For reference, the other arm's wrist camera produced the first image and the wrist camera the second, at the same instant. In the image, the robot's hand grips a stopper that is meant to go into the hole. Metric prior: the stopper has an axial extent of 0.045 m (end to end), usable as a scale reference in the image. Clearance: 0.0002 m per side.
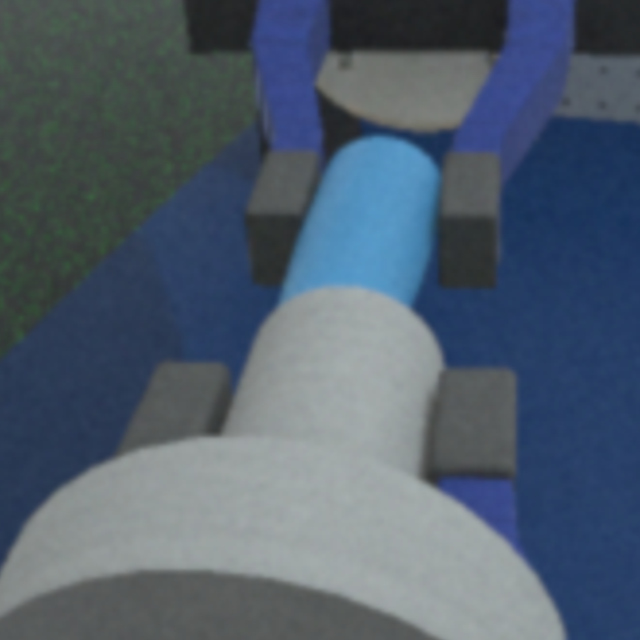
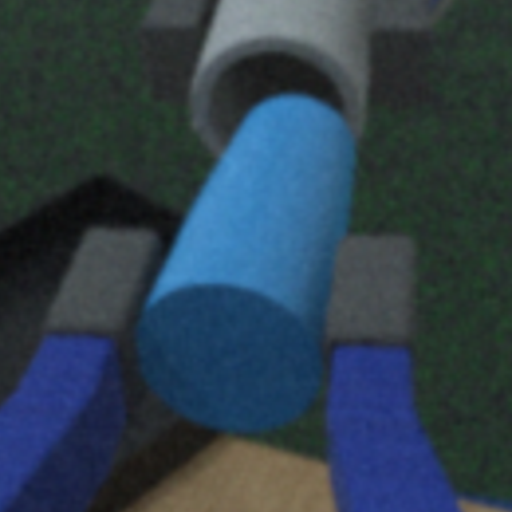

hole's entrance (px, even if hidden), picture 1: (347, 371)
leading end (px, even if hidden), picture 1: (328, 347)
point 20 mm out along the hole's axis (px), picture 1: (365, 298)
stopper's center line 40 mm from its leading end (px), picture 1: (378, 208)
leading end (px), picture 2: (296, 148)
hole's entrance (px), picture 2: (276, 112)
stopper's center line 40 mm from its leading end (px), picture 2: (236, 332)
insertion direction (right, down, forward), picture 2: [0.00, -0.56, 0.83]
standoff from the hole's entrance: 7.5 mm
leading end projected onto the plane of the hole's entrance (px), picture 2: (302, 118)
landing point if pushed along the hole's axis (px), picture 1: (320, 377)
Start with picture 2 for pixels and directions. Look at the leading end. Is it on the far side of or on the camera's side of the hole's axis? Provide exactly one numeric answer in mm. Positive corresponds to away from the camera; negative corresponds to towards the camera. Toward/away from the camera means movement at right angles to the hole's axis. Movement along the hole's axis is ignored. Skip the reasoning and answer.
0.2
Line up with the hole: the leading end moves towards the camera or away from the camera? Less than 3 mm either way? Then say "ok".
ok
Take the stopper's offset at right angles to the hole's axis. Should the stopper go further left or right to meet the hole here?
left
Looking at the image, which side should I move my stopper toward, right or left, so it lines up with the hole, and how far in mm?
Left, 3.7 mm
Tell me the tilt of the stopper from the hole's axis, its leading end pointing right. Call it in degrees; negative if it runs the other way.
4.5
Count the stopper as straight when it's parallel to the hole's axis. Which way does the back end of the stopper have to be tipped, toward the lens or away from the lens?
Away from the lens
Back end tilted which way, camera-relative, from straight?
Toward the camera.
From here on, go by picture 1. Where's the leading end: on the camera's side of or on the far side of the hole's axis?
far side
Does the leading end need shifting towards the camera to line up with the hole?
yes
